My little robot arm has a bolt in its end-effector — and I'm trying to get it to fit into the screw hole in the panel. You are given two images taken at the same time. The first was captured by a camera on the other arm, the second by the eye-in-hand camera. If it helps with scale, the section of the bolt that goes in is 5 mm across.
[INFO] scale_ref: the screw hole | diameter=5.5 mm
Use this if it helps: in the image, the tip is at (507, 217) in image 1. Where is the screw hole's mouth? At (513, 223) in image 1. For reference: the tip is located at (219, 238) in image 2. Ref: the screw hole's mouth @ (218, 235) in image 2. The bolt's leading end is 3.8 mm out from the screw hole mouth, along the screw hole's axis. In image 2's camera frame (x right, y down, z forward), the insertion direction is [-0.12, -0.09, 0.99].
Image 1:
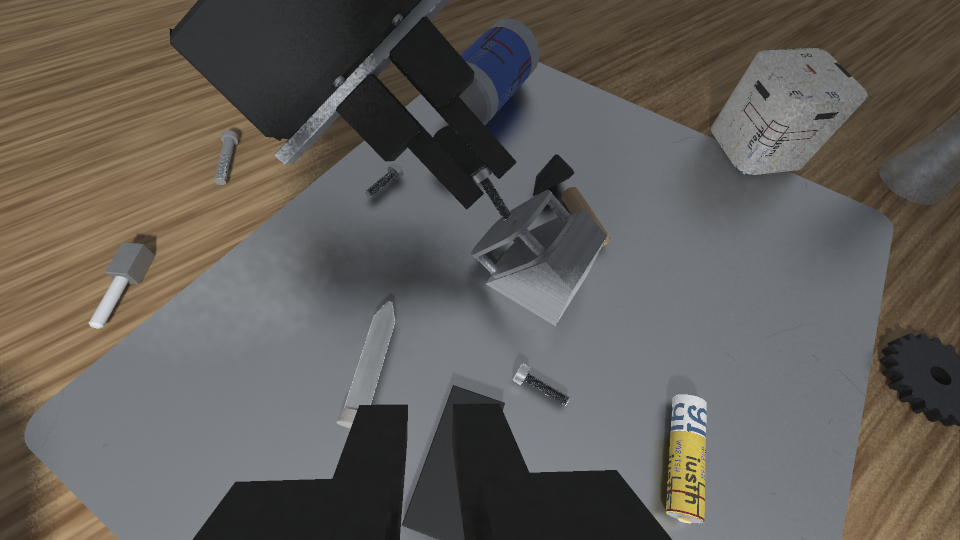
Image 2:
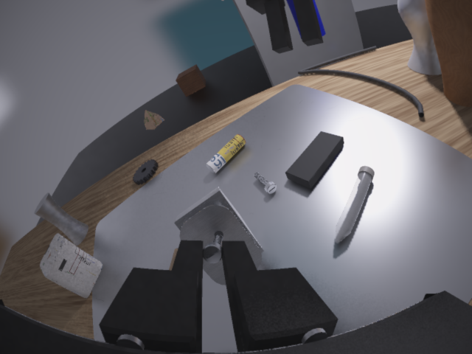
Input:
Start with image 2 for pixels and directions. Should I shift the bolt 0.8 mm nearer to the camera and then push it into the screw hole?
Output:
No. Tilt the bolt's back end 9.5° to the right and 6.0° further from the camera, pivoting on its tip. Then make that move, and push it straight in.
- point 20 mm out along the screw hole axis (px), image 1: (485, 192)
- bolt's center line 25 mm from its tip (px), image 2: (212, 253)
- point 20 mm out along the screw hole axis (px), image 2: (220, 248)
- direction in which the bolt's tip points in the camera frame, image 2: [0.05, -0.01, 1.00]
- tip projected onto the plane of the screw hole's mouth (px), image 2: (219, 236)
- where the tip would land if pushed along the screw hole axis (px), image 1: (512, 223)
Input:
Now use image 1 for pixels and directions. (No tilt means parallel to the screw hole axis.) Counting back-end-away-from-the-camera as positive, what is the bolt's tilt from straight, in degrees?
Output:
-4.6 degrees
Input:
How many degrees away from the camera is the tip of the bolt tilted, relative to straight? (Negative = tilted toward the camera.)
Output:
4.6°
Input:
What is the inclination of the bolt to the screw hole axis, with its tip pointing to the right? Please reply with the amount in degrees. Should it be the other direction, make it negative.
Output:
-10.3
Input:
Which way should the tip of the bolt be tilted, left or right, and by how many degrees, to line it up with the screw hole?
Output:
Right, 10.3 degrees
